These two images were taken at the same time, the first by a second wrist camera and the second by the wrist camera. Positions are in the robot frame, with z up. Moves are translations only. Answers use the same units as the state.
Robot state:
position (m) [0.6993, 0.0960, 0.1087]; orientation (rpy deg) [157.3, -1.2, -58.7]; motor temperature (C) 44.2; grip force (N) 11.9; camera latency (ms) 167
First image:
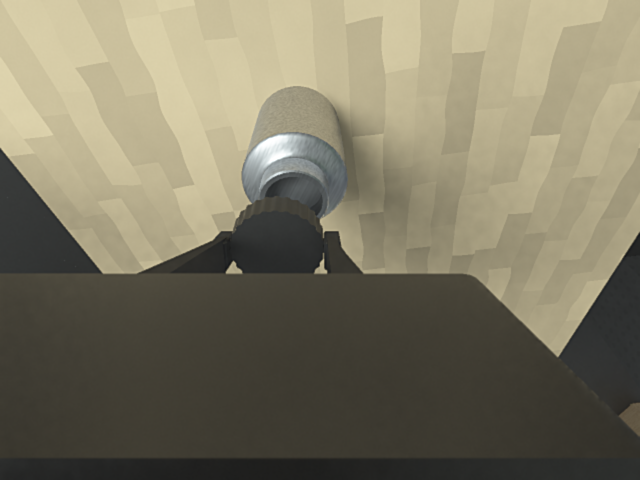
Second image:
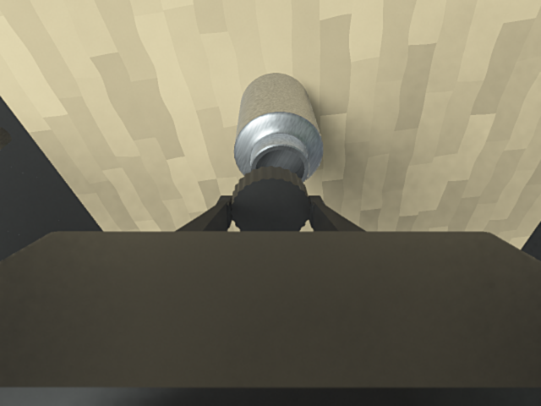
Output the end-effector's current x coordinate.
0.6993
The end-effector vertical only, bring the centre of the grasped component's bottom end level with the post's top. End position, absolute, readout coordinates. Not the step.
[0.6993, 0.0960, 0.0881]
